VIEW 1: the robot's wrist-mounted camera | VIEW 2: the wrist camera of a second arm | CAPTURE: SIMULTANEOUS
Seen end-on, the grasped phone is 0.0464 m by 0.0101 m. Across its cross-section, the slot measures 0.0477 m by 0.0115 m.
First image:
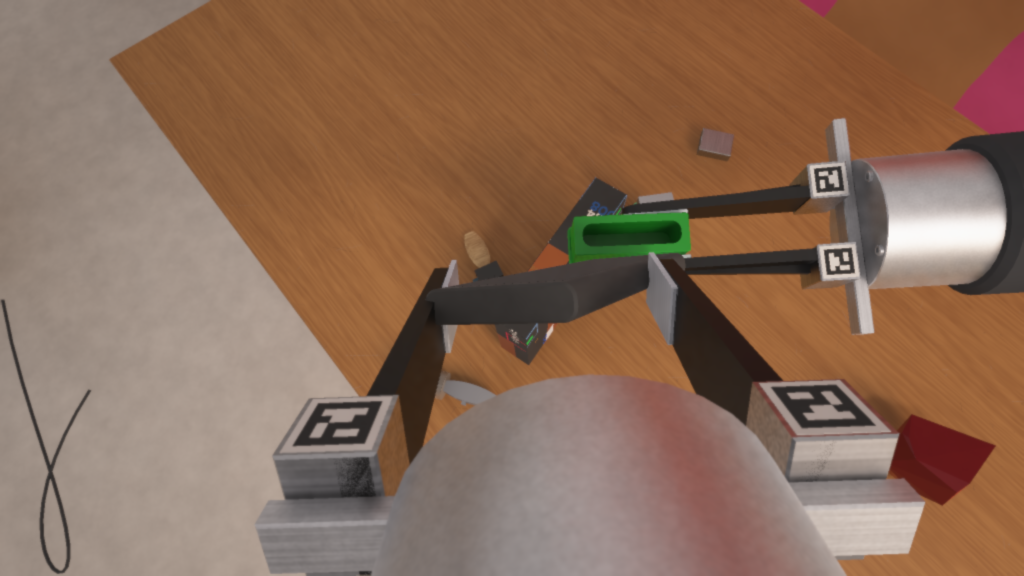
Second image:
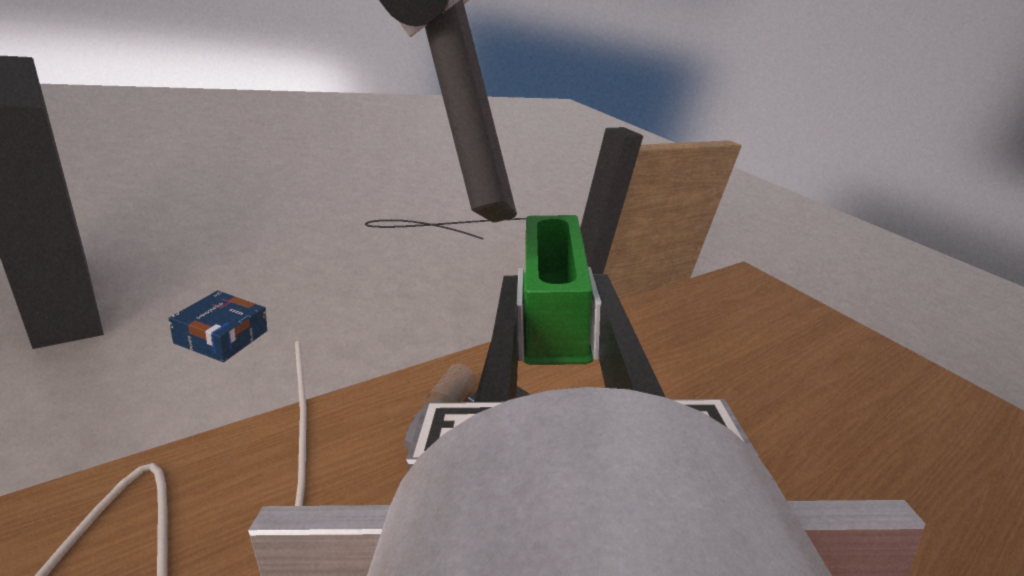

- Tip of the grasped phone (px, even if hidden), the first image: (633, 267)
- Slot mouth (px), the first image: (632, 233)
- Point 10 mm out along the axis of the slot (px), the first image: (635, 228)
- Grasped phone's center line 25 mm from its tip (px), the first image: (615, 272)
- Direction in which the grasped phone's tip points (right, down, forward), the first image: [0.47, -0.12, 0.87]
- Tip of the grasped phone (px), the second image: (497, 214)
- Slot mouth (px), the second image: (554, 247)
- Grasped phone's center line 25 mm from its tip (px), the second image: (478, 139)
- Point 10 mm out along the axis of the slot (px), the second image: (555, 219)
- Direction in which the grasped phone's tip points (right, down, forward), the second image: [0.25, 0.97, 0.03]
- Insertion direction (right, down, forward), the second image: [0.02, 0.86, 0.51]
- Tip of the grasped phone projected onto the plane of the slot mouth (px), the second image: (498, 245)
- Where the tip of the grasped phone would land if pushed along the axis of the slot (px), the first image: (629, 271)

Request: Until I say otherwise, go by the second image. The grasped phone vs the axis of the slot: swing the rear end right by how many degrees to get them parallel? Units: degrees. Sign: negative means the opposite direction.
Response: +13

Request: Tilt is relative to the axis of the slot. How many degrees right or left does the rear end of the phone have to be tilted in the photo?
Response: 13° right.

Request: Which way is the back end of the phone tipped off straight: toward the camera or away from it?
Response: The back end is tipped away from the camera.

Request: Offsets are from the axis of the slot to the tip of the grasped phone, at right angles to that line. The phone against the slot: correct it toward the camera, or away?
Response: toward the camera

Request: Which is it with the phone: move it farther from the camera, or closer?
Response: Move it closer to the camera, 3 mm.

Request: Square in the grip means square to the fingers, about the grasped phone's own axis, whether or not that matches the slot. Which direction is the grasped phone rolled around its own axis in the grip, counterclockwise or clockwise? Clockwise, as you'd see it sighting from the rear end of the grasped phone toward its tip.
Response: Counterclockwise

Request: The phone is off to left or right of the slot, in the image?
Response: Left

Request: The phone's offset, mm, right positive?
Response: -19 mm
